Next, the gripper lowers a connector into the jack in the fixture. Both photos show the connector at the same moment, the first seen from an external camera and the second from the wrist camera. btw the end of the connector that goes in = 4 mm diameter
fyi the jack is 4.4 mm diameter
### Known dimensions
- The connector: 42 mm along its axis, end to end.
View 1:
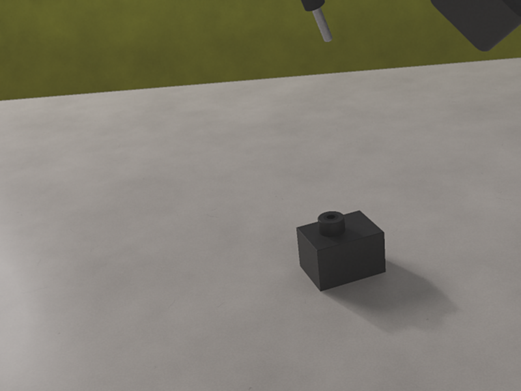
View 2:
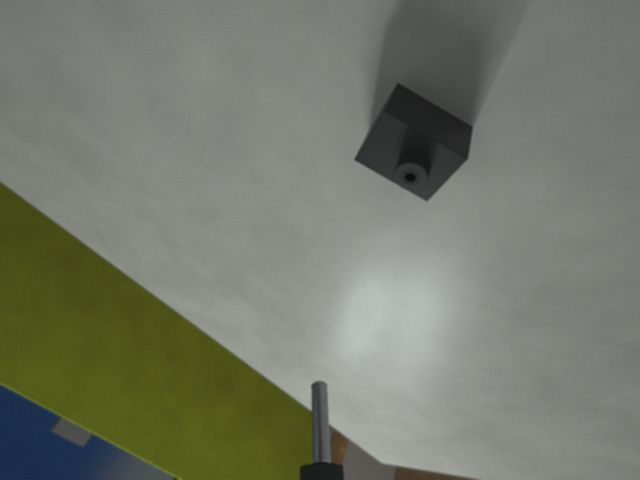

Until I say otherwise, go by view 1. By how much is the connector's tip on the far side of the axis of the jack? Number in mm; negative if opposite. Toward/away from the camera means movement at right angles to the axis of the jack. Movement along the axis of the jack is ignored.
4.0
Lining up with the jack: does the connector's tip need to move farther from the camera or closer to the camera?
Closer
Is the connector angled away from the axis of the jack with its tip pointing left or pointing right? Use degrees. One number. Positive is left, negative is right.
-17
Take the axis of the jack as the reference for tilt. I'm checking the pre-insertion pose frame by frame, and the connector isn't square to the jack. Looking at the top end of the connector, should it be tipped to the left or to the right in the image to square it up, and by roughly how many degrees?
To the right, about 17°
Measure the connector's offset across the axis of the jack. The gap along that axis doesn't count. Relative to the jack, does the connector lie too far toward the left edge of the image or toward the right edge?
It lies too far toward the right edge.
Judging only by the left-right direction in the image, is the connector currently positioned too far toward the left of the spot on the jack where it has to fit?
No
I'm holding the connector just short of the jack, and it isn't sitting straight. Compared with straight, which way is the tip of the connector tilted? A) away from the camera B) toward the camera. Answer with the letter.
A
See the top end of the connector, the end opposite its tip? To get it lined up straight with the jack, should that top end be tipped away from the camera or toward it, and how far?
Away from the camera, 14 degrees.
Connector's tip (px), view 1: [328, 40]
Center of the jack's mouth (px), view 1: [331, 217]
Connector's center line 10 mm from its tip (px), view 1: [321, 21]
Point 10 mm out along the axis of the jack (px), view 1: [329, 199]
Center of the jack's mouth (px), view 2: [410, 177]
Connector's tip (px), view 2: [319, 382]
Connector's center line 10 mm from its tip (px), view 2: [320, 426]
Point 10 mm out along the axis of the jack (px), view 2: [405, 193]
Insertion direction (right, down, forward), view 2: [0.35, -0.70, 0.62]
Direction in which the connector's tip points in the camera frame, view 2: [-0.02, -0.77, 0.64]
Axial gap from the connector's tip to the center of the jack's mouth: 88.4 mm
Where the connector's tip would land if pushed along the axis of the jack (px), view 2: [394, 172]
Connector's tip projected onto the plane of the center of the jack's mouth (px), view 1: [340, 212]
